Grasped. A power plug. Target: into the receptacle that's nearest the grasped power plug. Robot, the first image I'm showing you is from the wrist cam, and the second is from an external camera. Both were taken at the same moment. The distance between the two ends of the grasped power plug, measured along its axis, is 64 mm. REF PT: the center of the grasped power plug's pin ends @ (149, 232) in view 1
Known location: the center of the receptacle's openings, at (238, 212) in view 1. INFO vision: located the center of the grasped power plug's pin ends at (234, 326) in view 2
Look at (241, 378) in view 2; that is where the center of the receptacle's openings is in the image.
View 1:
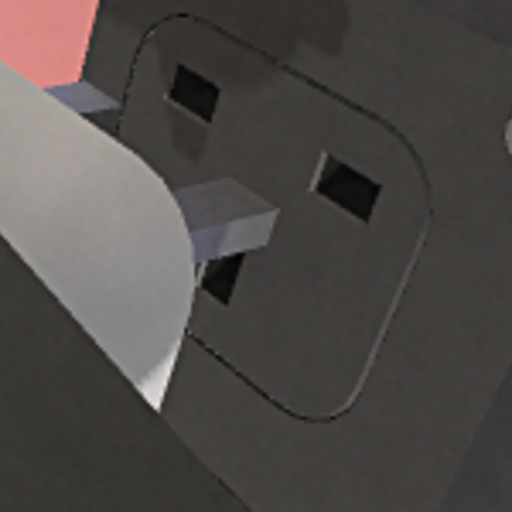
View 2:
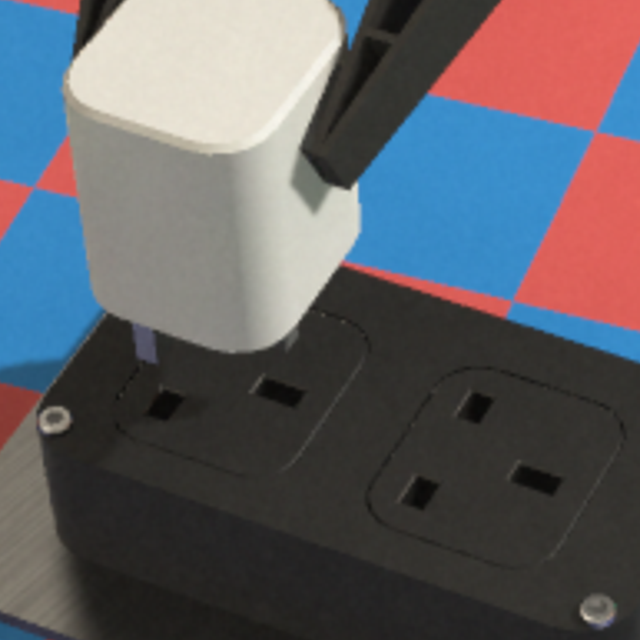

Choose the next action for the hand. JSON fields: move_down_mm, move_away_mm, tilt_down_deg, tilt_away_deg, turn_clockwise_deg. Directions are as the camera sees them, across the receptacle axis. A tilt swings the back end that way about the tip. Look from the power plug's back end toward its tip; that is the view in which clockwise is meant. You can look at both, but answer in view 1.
{"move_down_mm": 0.1, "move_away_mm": 0.1, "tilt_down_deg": 0, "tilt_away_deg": 0, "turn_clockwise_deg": 0}
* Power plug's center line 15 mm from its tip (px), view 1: (40, 259)
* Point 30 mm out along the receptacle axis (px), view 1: (26, 263)
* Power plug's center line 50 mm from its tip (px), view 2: (212, 112)
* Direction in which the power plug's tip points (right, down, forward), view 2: [-0.01, 0.69, 0.72]
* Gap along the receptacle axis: 13 mm
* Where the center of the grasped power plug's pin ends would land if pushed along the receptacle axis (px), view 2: (240, 378)
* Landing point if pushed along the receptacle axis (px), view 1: (238, 211)
